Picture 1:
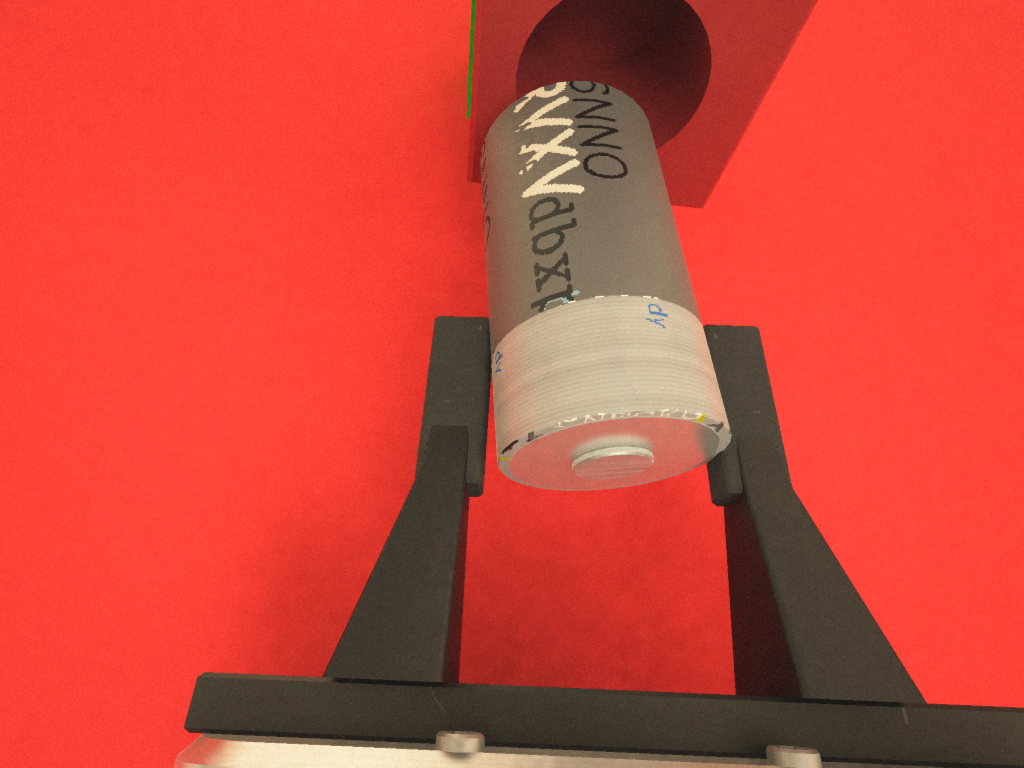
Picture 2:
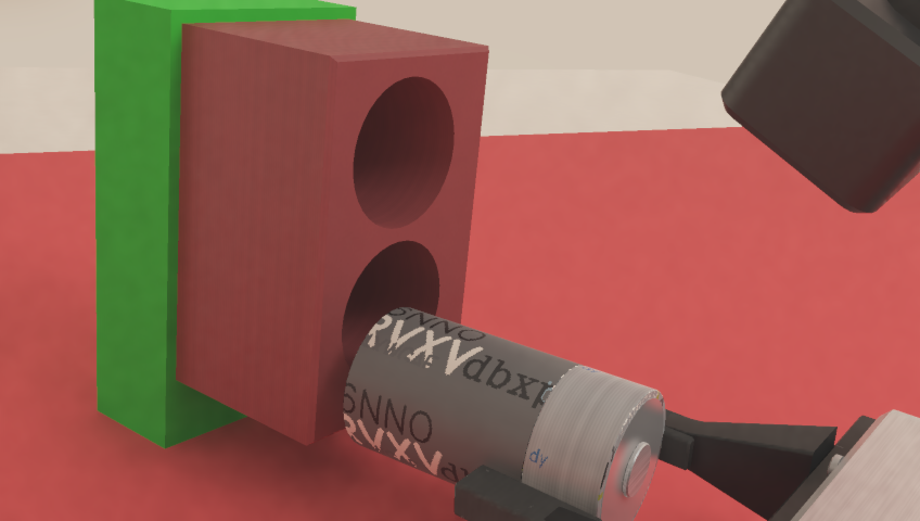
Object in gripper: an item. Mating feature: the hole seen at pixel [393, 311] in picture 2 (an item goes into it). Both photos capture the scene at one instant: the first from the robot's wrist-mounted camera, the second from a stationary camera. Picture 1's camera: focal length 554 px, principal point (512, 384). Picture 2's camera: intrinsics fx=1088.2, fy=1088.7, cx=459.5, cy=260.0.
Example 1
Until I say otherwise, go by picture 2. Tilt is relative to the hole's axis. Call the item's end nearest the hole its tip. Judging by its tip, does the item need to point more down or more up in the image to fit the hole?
up
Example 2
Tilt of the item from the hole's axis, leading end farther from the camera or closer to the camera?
closer
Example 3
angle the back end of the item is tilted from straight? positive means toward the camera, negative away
-5.7°
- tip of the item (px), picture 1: (565, 159)
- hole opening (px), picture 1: (610, 86)
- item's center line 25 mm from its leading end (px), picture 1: (581, 261)
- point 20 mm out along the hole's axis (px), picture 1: (616, 163)
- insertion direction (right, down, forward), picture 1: [0.04, -0.88, 0.48]
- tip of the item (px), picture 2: (386, 376)
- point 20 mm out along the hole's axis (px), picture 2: (461, 338)
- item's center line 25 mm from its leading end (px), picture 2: (480, 411)
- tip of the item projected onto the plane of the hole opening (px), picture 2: (372, 370)
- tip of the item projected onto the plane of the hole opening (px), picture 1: (565, 144)
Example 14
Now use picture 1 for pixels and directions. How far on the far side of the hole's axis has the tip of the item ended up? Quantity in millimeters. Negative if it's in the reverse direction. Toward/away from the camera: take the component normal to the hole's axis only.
11
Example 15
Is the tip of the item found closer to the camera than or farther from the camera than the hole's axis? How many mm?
11 mm farther
